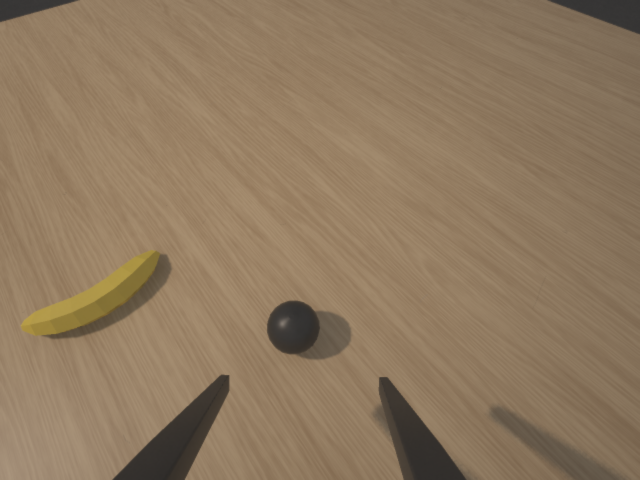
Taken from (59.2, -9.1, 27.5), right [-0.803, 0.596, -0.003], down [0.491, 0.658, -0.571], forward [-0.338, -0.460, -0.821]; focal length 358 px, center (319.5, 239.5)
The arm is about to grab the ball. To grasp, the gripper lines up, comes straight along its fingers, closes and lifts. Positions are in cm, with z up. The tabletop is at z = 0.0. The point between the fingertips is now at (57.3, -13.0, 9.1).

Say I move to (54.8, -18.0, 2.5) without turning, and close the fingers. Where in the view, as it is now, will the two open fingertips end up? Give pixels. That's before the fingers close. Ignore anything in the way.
(246, 325) and (346, 326)

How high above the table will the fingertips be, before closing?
2.5 cm

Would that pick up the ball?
Yes

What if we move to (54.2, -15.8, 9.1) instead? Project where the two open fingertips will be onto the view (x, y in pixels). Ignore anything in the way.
(254, 305) and (386, 306)

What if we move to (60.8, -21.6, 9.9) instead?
(95, 287) and (228, 289)

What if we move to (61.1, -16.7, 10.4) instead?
(115, 360) and (269, 362)
